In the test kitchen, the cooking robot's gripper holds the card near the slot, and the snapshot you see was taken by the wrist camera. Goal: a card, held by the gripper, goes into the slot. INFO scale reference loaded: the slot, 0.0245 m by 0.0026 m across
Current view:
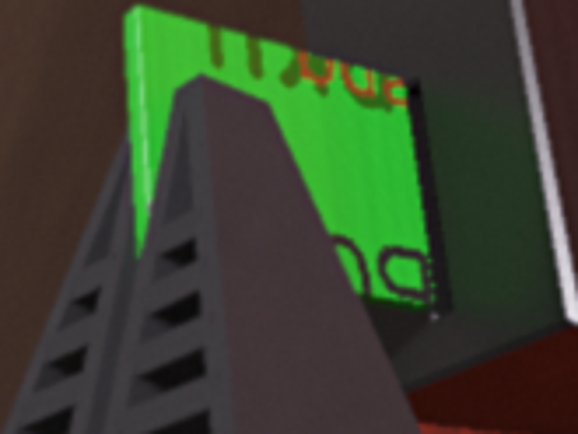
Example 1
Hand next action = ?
It's lined up and straight, so push it straight in.
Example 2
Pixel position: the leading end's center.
[412, 193]
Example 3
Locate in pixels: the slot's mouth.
[423, 195]
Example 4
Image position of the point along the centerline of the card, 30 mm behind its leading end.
[156, 135]
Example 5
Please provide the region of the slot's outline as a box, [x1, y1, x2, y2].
[399, 80, 450, 317]
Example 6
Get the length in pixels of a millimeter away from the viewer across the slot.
6.7
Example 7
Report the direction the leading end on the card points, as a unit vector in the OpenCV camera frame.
[0.81, 0.19, 0.55]
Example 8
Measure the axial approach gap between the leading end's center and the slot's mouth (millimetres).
1.4 mm
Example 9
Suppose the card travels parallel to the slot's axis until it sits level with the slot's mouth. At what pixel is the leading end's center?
[423, 195]
